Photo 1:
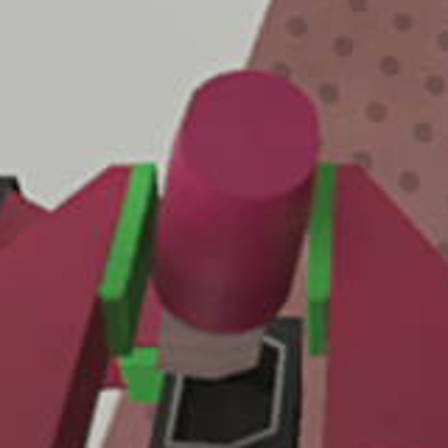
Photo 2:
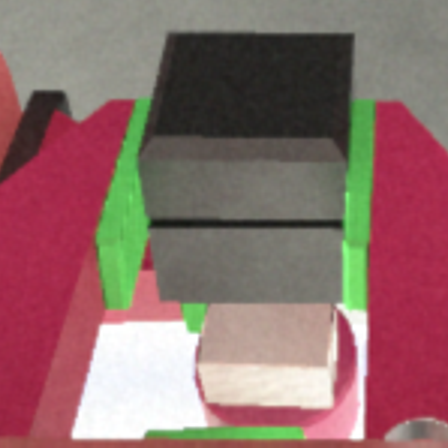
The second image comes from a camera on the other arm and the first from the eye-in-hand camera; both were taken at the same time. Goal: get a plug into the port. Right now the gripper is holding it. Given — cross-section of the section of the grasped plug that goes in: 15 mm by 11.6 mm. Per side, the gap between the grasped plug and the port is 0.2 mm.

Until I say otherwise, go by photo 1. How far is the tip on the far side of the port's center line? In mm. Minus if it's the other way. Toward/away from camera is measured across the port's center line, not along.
0.4
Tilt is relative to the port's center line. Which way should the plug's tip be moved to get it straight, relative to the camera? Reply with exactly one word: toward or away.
toward
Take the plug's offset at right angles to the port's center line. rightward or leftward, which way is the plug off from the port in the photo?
leftward
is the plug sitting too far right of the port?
no
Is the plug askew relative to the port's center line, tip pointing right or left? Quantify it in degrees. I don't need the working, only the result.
left, 9.2 degrees
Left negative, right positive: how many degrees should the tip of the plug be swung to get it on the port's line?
9.2°
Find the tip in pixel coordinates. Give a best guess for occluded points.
[212, 320]
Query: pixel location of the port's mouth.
[228, 385]
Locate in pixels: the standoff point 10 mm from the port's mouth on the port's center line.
[226, 334]
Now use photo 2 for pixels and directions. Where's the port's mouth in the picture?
[264, 233]
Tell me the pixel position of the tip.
[269, 314]
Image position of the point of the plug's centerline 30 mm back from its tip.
[284, 413]
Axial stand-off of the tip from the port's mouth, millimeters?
12.4 mm
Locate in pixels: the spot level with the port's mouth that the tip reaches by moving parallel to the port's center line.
[263, 246]
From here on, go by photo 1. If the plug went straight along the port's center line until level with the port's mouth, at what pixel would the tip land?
[215, 383]
